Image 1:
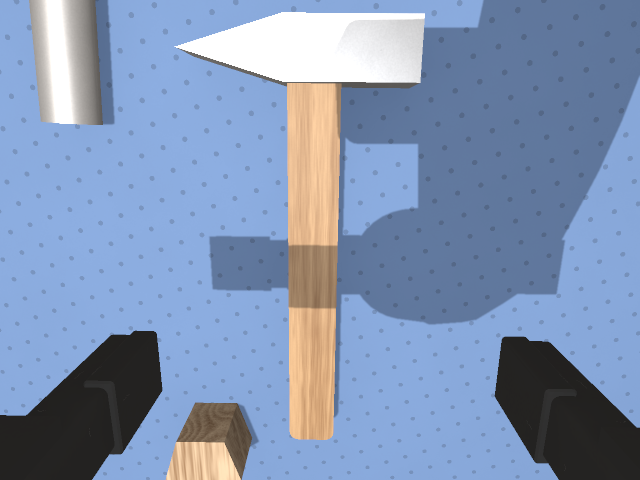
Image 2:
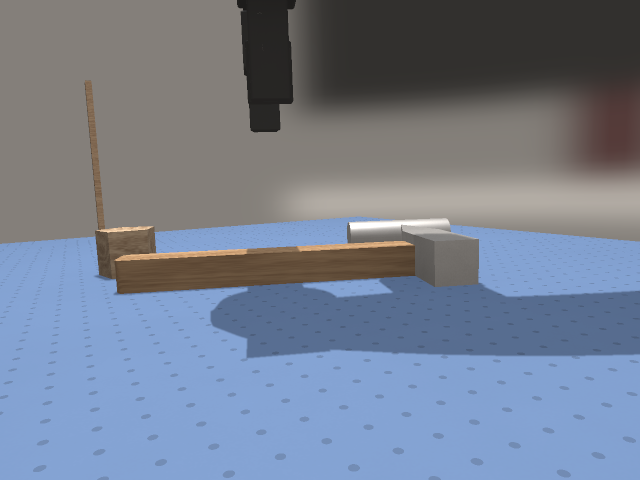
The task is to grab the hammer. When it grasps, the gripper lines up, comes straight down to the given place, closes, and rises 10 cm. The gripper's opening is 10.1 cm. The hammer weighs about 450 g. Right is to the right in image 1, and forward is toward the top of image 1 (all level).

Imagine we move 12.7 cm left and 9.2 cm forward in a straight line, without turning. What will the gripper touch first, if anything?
Nothing
